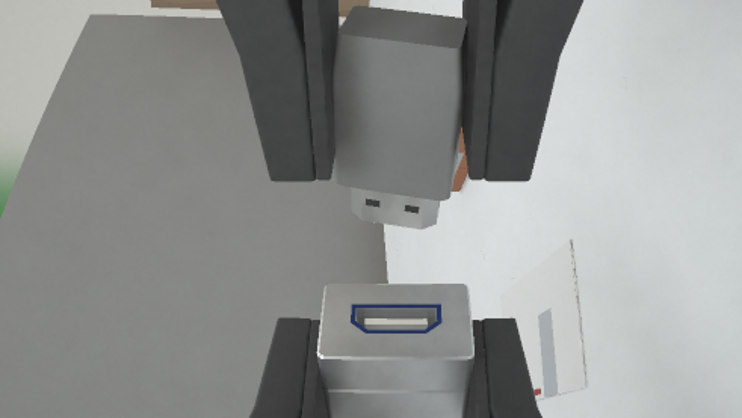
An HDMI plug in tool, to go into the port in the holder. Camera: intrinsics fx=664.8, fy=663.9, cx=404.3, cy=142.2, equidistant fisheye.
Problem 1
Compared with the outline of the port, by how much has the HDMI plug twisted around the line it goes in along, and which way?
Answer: Clockwise, 10.3°.
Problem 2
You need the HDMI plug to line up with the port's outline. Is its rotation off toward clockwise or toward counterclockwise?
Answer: It's off toward clockwise.
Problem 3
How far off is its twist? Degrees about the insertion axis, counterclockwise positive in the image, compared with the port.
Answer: -10.3
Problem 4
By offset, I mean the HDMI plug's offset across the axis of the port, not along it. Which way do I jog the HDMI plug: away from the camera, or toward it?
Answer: toward
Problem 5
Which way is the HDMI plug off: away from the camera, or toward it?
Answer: away
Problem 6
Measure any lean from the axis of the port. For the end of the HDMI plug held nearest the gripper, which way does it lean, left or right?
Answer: right
